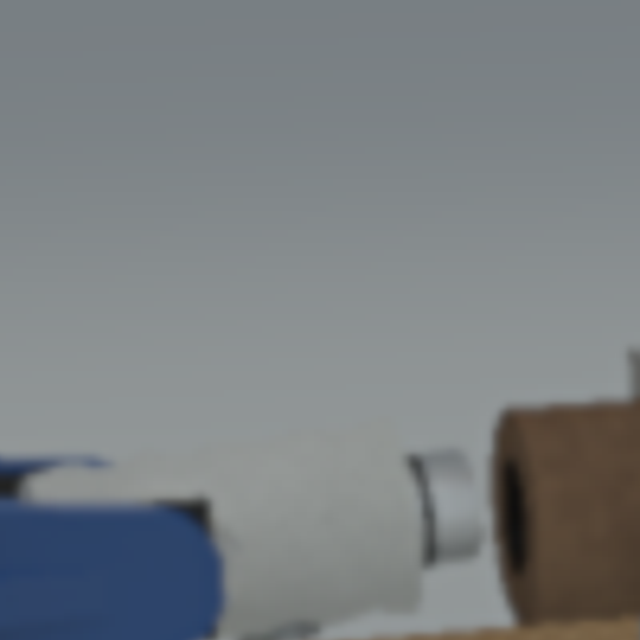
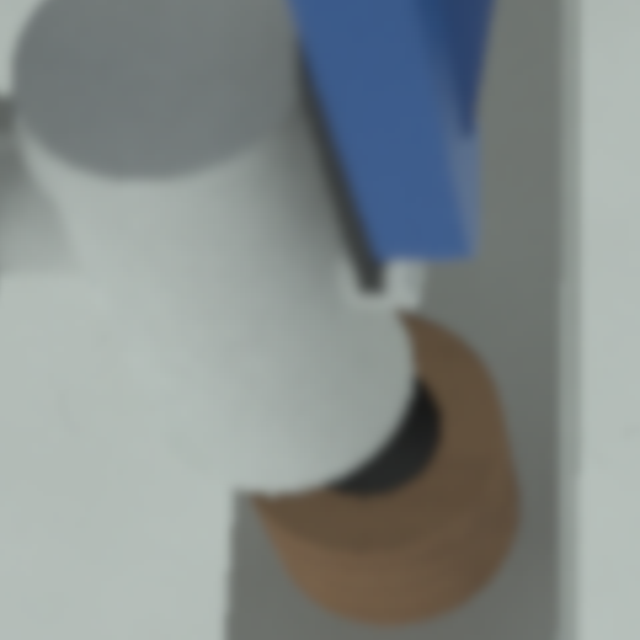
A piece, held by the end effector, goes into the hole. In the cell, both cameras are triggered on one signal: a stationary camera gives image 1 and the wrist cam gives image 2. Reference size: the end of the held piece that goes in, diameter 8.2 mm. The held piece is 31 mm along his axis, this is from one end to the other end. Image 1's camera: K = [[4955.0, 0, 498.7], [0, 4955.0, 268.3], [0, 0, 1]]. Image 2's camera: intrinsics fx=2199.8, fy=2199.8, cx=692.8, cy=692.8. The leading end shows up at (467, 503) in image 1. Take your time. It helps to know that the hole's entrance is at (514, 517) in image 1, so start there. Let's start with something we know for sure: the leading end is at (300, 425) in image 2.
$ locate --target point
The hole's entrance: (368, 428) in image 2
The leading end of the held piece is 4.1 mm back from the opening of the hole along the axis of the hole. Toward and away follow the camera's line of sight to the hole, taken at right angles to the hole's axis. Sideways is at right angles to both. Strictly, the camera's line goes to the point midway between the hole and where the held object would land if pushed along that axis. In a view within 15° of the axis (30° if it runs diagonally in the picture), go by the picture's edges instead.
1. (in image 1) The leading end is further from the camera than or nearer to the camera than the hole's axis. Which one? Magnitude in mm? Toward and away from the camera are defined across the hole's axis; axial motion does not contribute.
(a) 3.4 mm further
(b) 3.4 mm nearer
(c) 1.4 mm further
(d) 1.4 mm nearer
b
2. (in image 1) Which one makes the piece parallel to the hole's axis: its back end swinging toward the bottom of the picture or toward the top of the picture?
Up
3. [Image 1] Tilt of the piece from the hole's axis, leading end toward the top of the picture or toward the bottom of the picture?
Up
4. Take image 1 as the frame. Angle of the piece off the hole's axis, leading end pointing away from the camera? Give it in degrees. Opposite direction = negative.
1
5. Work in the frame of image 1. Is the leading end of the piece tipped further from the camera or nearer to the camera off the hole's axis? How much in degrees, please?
Further, 1°
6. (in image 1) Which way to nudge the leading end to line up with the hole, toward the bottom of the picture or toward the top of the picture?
Down
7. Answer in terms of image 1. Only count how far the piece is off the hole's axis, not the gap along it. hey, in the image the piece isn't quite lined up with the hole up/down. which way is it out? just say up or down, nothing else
up
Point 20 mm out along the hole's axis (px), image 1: (243, 538)
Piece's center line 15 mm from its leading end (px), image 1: (264, 535)
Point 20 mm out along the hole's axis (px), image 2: (309, 251)
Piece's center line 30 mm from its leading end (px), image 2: (167, 79)
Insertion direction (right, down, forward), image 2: [0.01, 0.33, 0.94]
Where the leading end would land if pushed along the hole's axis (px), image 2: (312, 456)
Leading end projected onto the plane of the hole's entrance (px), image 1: (522, 499)
